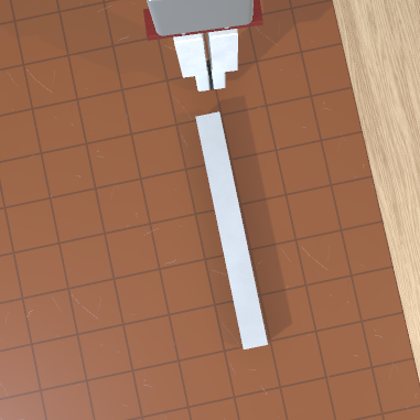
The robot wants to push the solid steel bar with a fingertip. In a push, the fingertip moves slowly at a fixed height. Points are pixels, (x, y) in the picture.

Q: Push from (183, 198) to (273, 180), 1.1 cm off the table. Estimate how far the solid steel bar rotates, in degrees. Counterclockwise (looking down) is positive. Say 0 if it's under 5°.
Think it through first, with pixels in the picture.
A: In the picture, it goes mostly right.
The center of mass is at (231, 230).
The push's line passes above the center of mass.
Pushing right, above the center of mass, turns it clockwise.
Answer: -35
